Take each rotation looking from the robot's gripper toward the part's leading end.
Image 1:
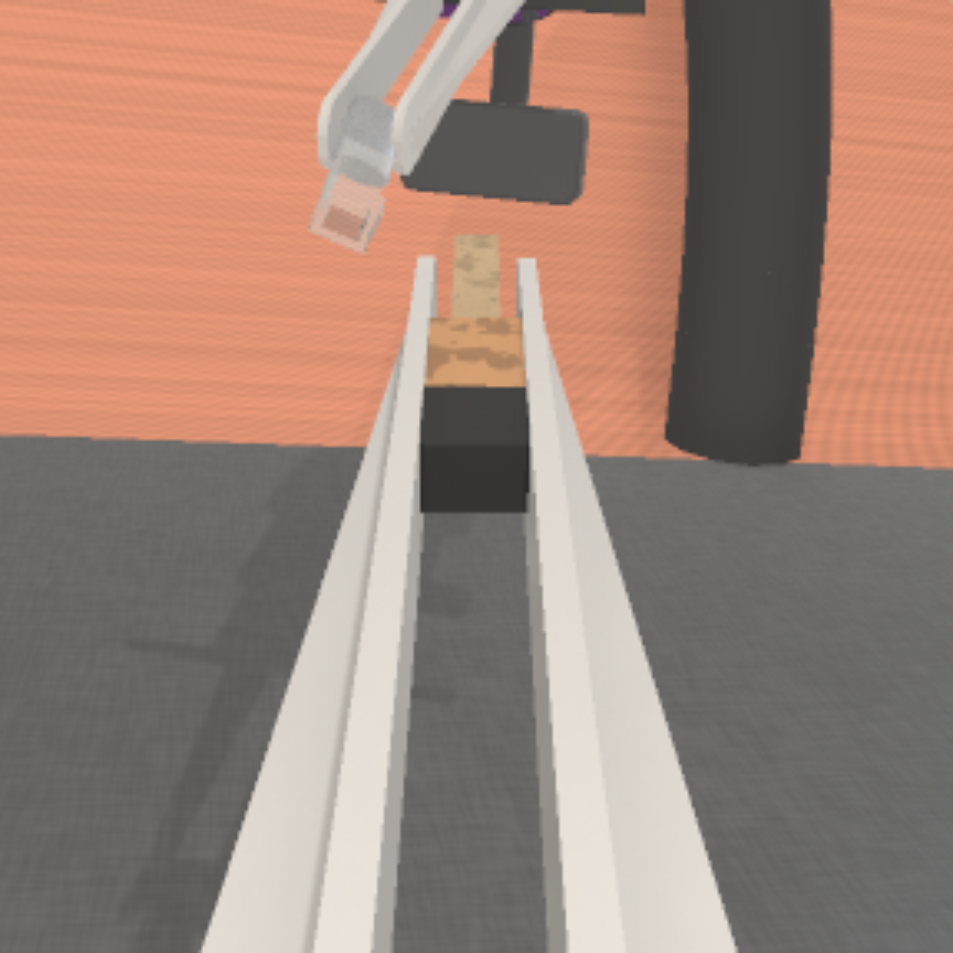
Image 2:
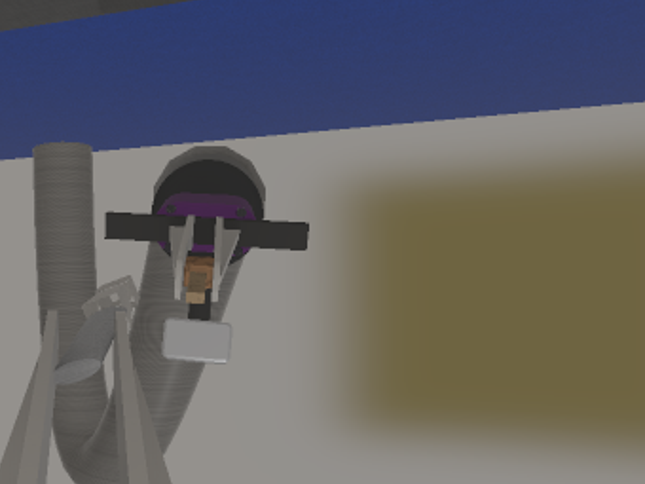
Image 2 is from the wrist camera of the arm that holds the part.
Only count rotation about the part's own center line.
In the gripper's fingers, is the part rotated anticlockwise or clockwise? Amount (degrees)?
anticlockwise, 24 degrees

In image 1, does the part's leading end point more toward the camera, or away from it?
toward
